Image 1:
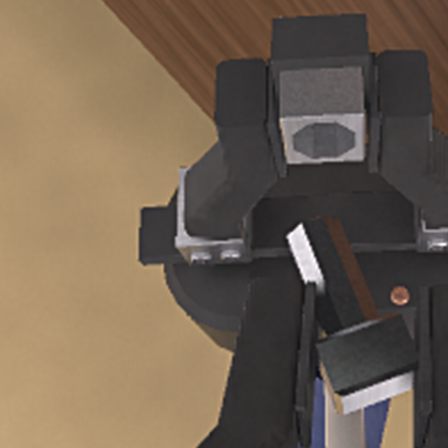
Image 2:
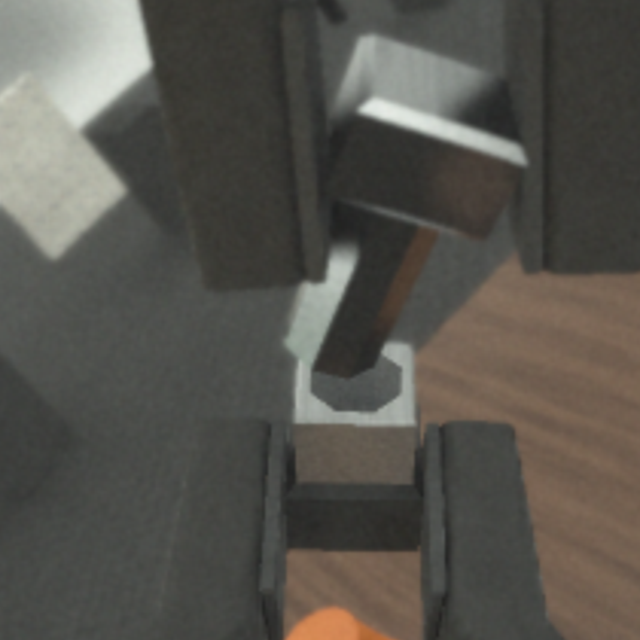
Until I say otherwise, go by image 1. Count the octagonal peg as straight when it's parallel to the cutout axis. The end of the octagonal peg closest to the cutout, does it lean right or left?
It leans left.

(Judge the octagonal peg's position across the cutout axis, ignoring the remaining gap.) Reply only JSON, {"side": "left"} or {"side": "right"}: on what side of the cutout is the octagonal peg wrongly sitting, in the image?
{"side": "left"}

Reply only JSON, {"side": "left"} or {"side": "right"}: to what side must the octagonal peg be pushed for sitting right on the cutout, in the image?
{"side": "right"}

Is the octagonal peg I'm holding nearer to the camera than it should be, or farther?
It's farther than it should be.
